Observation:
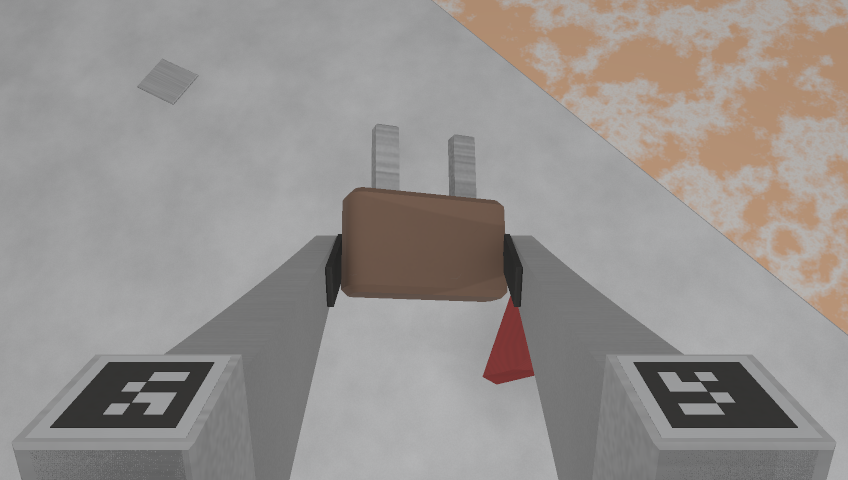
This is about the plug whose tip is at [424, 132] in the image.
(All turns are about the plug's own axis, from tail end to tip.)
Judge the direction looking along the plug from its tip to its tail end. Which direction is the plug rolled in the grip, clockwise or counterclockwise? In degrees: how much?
Counterclockwise, 21.1 degrees
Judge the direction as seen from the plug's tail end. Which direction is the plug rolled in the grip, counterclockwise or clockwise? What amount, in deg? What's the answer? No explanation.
Clockwise, 21.1 degrees
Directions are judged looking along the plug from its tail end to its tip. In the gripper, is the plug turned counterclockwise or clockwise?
Clockwise
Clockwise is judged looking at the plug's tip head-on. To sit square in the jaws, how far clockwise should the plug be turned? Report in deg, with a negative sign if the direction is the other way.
21.1
